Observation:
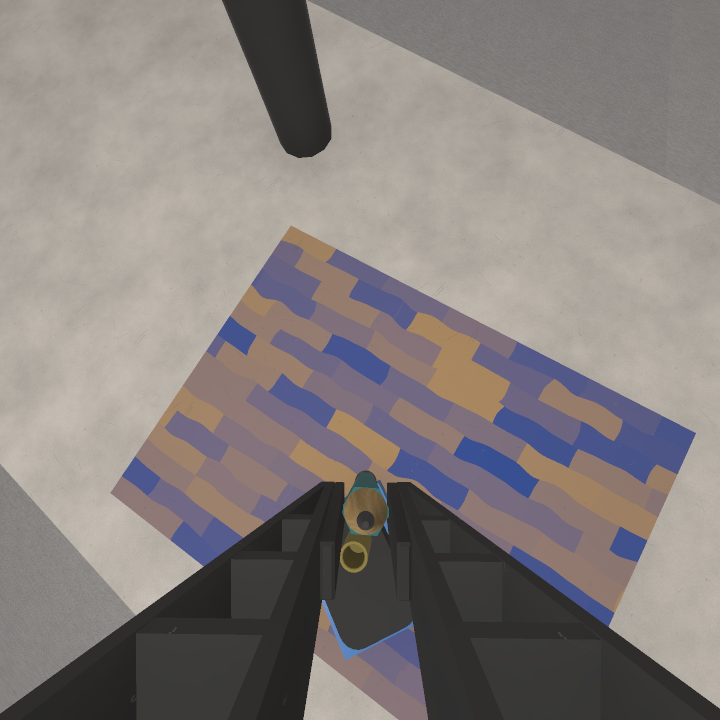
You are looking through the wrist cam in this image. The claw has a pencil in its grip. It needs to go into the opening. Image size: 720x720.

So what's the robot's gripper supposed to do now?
Tilt the pencil's tail end 5° left and 5° toward the bottom of the picture, pivoting on its leading end. Move the pencil 7.6 mm left and 39.6 mm toward the bottom of the picture. Then push it straight in.
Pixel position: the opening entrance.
(353,556)
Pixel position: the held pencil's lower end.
(365,481)
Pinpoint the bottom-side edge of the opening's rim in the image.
(353,568)
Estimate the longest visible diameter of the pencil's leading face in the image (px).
18
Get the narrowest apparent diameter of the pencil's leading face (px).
17
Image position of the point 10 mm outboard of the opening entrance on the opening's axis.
(351,564)
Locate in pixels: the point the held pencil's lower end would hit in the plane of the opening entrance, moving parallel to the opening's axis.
(367,477)
